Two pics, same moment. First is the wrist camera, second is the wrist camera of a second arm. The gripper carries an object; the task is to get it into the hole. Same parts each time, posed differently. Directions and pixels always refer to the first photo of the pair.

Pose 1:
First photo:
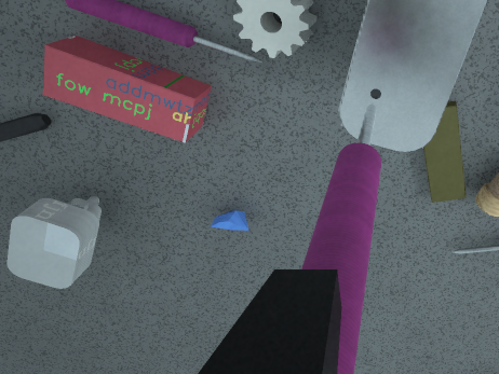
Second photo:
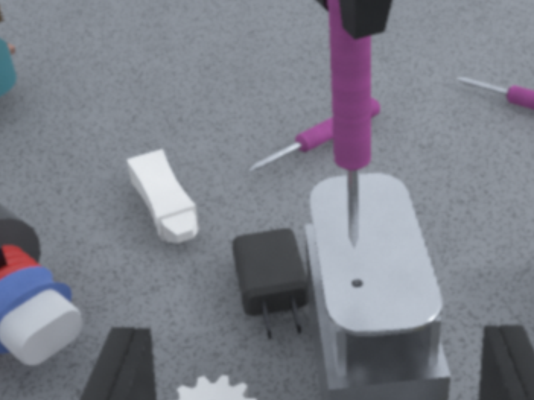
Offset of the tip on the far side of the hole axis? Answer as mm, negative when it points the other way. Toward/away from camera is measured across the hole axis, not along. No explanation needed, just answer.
-2.0
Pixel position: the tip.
[372, 103]
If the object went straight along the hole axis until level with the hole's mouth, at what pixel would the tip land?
[375, 88]

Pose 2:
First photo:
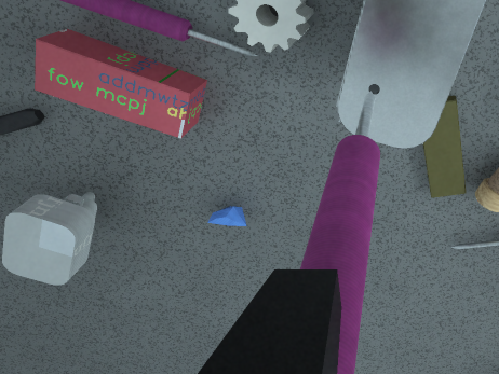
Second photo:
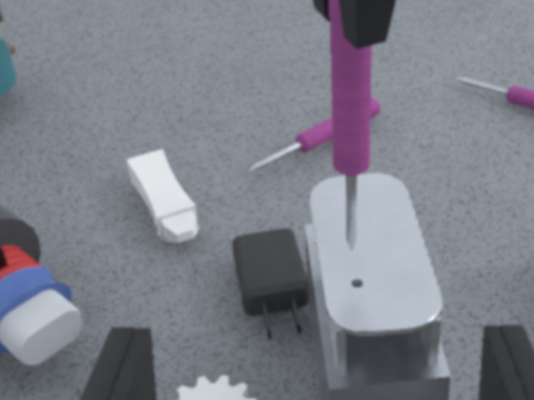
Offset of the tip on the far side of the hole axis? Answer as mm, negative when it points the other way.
-3.7
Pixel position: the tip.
[371, 91]
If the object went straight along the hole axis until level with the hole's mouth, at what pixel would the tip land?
[373, 79]
